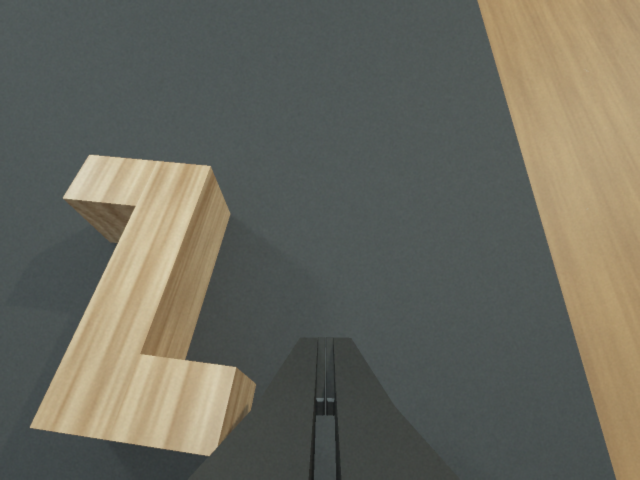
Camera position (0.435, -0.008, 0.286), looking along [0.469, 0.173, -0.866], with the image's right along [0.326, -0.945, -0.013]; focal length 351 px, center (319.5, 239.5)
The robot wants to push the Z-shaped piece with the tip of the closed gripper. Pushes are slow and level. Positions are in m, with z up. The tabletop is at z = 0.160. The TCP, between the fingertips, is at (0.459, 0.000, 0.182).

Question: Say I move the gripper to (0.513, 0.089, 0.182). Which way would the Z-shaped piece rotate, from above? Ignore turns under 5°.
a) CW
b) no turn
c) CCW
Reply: c

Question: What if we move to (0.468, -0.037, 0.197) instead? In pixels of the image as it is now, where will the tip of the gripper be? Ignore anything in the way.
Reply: (477, 342)

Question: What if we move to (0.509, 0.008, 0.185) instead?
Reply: (350, 199)

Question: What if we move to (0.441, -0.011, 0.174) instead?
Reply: (341, 424)

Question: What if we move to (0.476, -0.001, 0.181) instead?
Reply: (346, 292)

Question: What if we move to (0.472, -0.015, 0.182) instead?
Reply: (385, 317)
